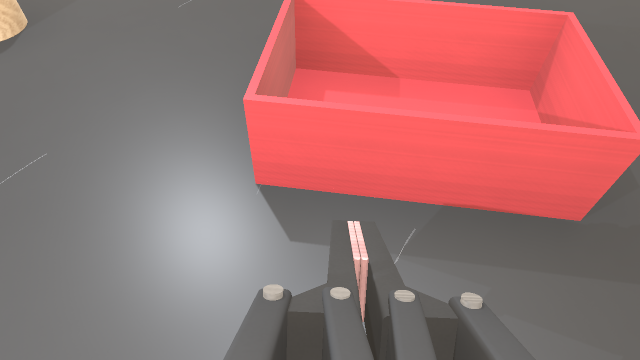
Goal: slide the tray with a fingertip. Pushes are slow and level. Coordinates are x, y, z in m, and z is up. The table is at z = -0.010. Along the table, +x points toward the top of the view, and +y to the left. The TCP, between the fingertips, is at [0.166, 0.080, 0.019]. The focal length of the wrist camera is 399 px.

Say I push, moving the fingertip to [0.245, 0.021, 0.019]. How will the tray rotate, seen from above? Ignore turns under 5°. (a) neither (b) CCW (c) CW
b

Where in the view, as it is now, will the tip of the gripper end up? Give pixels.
[459, 114]

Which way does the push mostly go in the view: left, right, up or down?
up

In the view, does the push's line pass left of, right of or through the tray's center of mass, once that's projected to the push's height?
Right of it
